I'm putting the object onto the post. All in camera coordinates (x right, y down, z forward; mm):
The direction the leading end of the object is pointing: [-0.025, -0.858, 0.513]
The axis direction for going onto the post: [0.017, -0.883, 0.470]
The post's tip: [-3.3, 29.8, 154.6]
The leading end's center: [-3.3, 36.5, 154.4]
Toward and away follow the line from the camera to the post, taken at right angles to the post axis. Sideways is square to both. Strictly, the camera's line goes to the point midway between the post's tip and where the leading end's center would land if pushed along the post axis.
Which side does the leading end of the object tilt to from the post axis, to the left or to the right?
left

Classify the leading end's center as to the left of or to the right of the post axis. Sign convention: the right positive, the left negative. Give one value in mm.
0

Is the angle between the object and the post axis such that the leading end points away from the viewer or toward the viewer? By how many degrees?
away, 3 degrees

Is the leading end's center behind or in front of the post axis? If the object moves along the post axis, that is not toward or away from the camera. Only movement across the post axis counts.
behind
